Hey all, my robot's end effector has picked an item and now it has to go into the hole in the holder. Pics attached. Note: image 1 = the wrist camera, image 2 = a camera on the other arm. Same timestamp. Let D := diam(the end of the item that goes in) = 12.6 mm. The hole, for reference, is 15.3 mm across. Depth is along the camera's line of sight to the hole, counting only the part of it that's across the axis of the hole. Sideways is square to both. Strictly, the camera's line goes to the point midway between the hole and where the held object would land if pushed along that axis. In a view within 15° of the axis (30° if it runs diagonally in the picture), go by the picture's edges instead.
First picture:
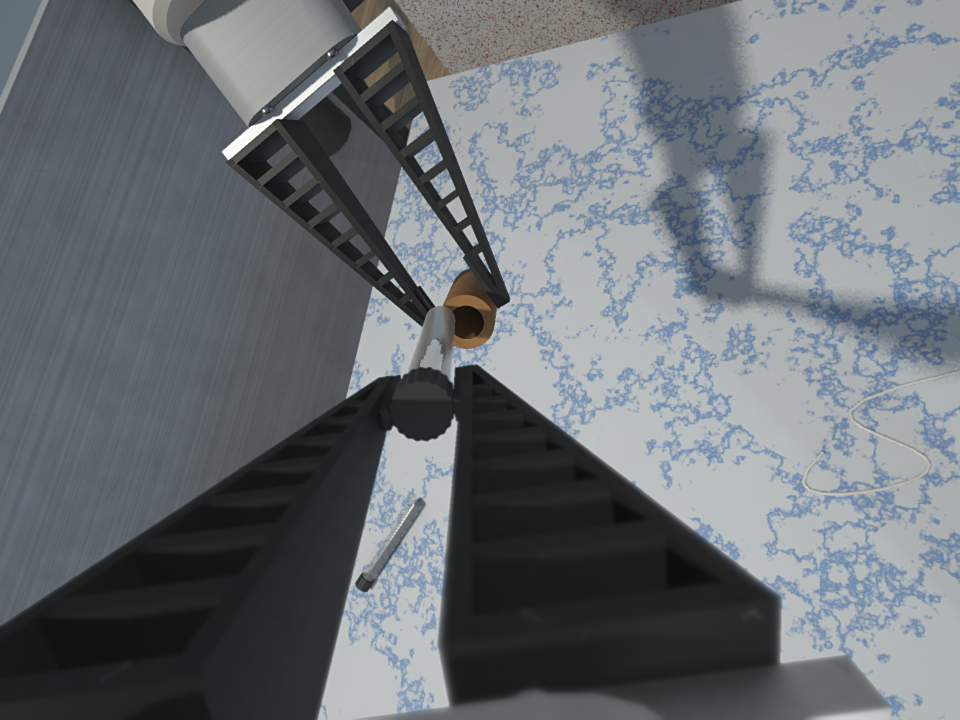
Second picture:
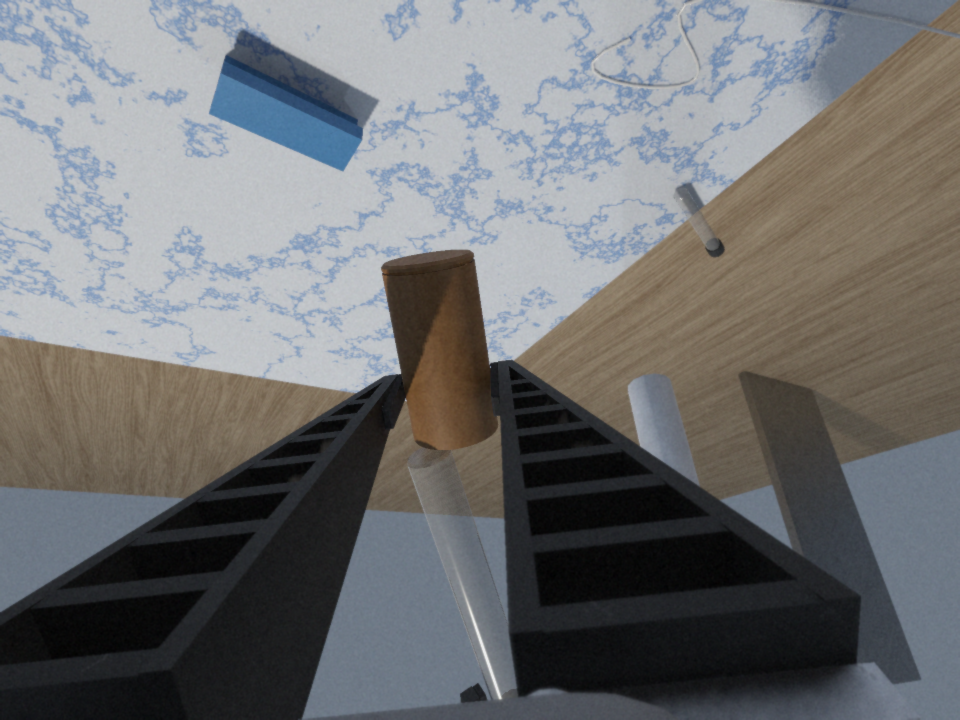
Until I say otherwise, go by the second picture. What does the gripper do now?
Swing the item's rear end 8 deg left and 3 deg farther from the camera, pivoting on its leading end. Shift the item 9 mm right and 6 mm farther from the camera. Then slide it straight in.
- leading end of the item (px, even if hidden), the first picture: (440, 320)
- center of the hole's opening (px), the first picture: (466, 322)
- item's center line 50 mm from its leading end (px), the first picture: (434, 351)
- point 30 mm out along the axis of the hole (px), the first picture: (458, 348)
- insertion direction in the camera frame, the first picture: [0.07, -0.38, 0.92]
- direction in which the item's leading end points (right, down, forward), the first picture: [-0.03, -0.27, 0.96]
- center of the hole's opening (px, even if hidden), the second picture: (455, 429)
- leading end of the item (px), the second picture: (427, 453)
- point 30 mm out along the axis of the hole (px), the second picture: (470, 519)
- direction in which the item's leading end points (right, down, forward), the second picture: [-0.28, -0.93, -0.25]
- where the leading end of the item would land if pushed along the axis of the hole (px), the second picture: (426, 445)
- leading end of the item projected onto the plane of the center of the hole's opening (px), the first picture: (441, 318)
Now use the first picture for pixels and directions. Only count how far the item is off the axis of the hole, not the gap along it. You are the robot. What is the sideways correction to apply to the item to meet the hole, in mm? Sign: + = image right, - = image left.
+11 mm
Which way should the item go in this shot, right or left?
It should go right.
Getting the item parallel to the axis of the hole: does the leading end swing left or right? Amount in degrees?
right, 3 deg
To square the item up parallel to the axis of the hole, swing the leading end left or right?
right
